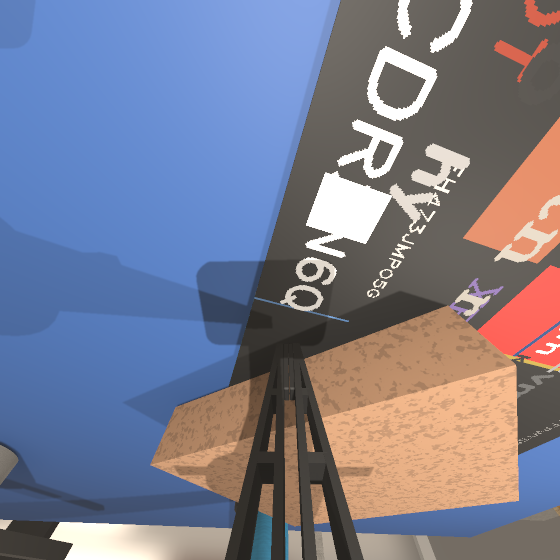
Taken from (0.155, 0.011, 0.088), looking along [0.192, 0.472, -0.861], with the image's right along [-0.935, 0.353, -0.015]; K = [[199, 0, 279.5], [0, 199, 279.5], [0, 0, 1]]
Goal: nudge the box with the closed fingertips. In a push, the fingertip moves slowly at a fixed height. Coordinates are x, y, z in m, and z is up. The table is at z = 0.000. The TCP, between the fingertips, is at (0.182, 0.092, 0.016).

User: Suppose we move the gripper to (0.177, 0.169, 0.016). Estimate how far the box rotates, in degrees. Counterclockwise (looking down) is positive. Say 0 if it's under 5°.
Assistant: 0

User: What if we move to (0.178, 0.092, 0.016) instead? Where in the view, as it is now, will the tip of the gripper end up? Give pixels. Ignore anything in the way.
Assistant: (295, 347)

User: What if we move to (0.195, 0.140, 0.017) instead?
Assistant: (294, 402)

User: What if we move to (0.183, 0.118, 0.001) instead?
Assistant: (299, 356)
